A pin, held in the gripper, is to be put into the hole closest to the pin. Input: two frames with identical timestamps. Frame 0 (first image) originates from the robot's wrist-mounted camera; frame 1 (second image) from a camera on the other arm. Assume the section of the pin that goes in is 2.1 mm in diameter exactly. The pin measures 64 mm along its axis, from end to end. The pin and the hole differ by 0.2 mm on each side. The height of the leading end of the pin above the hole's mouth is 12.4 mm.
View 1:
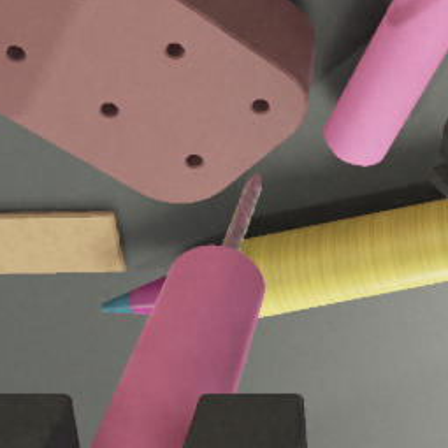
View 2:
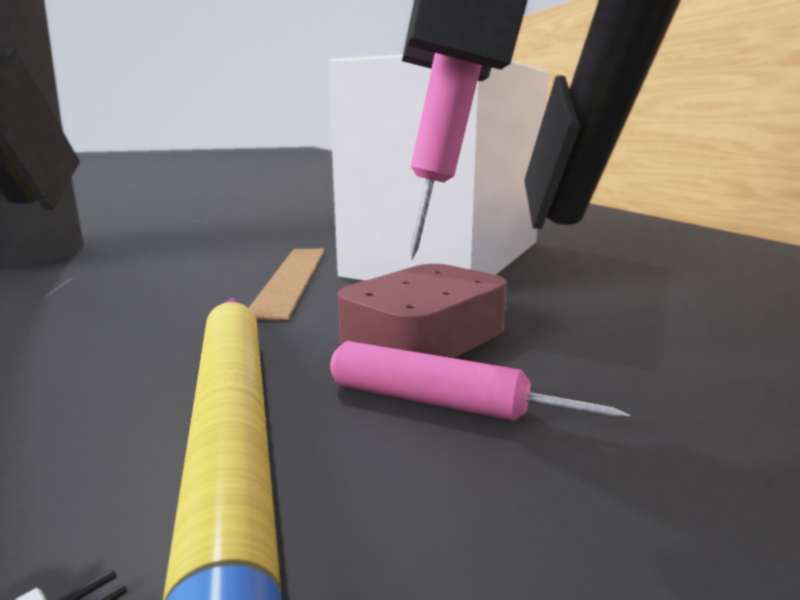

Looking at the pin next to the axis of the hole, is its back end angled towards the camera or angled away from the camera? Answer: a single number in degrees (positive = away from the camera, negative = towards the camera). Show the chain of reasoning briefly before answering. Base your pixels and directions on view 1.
If it were straight, the pin would be seen about 47° from end-on
It's seen about 36° from end-on
Its back end leans 47 - 36 = 11° towards the camera, so its leading end points away from the camera
=> -11

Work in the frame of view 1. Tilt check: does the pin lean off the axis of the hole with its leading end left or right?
right
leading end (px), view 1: (258, 172)
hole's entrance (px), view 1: (260, 106)
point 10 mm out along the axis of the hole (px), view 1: (250, 159)
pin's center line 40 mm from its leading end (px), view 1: (165, 423)
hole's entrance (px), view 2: (411, 306)
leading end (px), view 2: (411, 260)
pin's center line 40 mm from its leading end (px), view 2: (451, 88)
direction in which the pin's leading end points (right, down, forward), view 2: [-0.22, 0.95, 0.24]
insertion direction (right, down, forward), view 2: [0.00, 0.95, 0.32]
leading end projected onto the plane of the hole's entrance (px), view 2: (411, 308)
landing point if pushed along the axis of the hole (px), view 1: (269, 106)

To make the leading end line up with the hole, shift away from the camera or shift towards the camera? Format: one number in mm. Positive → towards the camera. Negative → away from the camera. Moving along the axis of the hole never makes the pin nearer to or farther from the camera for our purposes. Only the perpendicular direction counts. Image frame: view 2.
-1.4

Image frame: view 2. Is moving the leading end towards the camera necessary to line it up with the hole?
no
